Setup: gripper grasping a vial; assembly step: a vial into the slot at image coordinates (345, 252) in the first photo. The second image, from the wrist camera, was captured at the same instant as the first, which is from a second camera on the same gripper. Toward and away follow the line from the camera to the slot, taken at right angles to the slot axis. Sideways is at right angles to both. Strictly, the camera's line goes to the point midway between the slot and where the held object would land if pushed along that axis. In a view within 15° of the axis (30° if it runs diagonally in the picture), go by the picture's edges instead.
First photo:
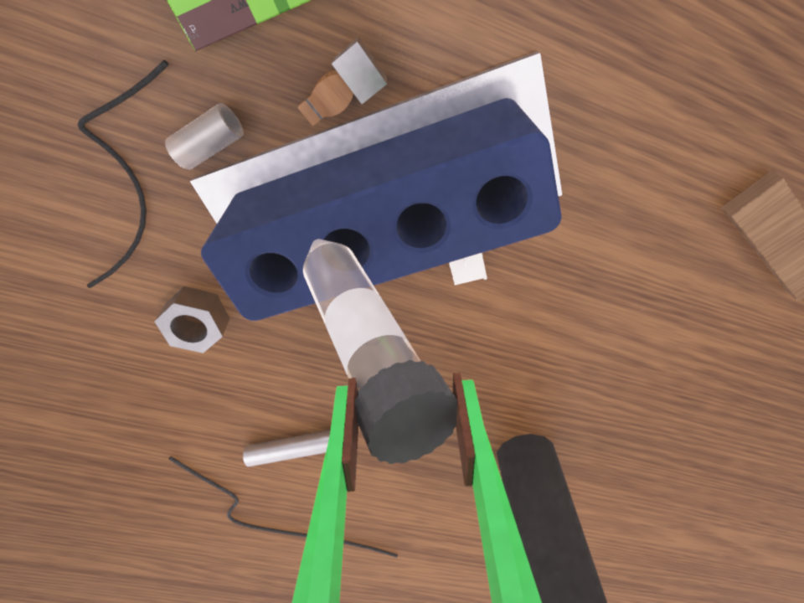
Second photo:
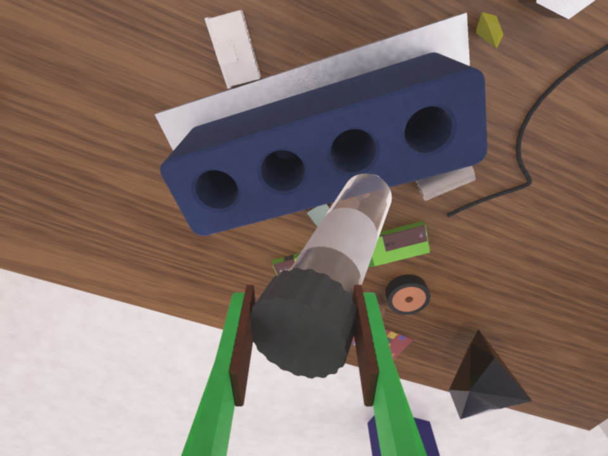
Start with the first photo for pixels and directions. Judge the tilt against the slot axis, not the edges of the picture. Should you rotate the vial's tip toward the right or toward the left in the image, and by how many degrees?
Toward the right, 19.7°

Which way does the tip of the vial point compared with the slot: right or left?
Left

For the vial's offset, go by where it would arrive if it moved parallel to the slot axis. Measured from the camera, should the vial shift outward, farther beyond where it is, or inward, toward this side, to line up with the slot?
Outward

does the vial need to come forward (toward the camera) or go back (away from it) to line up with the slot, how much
back, 7.7 mm

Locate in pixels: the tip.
[318, 244]

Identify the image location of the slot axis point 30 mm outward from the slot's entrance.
[341, 286]

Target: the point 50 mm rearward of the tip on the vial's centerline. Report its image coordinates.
[349, 303]

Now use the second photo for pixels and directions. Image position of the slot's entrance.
[353, 152]

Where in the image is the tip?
[375, 180]

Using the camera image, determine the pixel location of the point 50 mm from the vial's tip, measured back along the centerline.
[352, 225]

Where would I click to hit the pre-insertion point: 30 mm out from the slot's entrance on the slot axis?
[361, 175]

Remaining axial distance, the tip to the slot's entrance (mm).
10.9 mm

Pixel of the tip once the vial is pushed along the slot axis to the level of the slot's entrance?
[371, 171]

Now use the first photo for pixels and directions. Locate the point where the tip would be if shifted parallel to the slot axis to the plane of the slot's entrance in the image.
[320, 233]

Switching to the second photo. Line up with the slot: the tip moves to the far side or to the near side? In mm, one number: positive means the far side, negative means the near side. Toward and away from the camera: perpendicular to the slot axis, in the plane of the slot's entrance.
-14.3

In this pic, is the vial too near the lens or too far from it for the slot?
Too far
